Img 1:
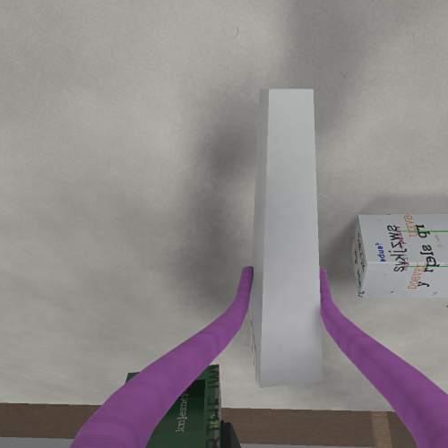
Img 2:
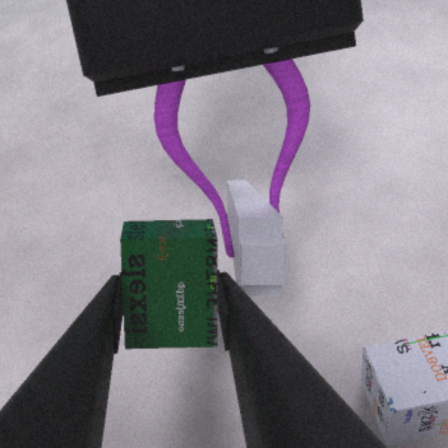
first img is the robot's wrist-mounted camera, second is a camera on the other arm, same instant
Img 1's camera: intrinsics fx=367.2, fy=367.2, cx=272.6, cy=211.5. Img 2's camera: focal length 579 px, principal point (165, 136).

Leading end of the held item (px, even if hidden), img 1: (281, 362)
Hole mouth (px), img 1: (172, 405)
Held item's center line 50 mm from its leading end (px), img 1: (282, 203)
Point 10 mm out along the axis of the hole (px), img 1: (169, 379)
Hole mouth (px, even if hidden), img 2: (173, 280)
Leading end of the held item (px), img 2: (263, 265)
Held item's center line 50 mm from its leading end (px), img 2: (244, 217)
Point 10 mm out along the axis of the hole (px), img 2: (172, 267)
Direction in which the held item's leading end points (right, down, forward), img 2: [0.00, 0.21, -0.98]
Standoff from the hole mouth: 11.5 mm
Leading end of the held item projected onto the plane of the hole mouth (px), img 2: (268, 279)
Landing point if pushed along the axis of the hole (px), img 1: (281, 392)
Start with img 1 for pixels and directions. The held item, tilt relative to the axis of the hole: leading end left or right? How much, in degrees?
0°
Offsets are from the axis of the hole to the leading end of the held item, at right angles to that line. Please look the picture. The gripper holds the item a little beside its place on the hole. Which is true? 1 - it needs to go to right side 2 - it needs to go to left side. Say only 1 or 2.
2
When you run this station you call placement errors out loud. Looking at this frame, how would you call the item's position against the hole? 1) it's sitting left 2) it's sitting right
2
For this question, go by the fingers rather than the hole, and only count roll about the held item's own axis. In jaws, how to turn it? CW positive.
+10°
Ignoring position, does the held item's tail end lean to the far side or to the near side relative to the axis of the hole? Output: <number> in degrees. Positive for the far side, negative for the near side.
0
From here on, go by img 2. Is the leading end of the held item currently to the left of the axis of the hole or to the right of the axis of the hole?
Right
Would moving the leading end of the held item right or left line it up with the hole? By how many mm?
Left, 32.1 mm
